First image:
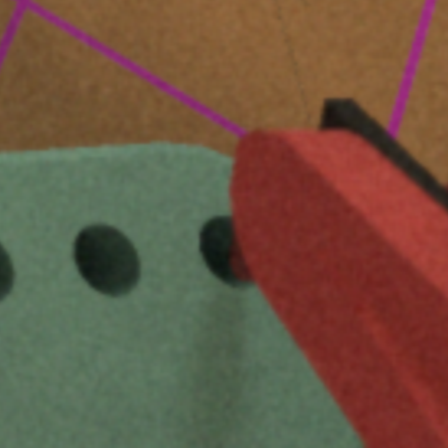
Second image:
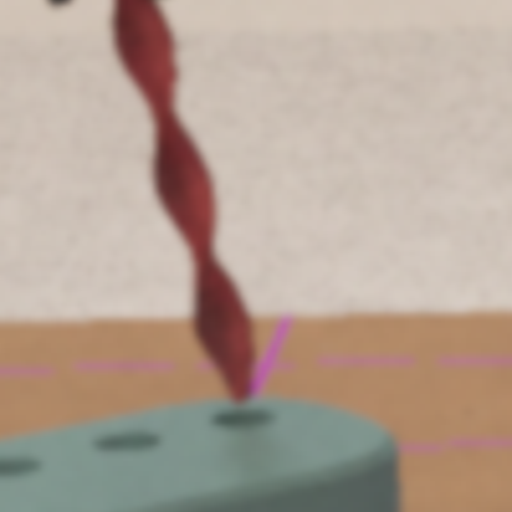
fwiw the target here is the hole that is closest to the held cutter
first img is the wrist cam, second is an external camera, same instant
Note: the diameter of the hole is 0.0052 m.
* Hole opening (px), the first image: (233, 251)
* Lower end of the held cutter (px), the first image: (246, 250)
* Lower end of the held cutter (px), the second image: (241, 393)
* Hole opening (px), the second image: (243, 418)
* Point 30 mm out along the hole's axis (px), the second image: (215, 40)
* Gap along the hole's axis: 2.1 mm
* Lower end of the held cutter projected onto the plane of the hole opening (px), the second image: (243, 418)
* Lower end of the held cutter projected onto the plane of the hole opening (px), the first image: (232, 251)
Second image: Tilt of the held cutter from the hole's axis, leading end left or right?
Right
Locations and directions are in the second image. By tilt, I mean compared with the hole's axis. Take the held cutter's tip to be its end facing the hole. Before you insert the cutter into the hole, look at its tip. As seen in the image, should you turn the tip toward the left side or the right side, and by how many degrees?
The left side, 10 degrees
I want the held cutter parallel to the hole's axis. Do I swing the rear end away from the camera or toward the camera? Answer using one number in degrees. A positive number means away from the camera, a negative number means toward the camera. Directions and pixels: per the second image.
5
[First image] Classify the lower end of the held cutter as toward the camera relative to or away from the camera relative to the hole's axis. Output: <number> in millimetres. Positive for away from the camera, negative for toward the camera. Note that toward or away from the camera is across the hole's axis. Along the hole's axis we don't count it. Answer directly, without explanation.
0.0
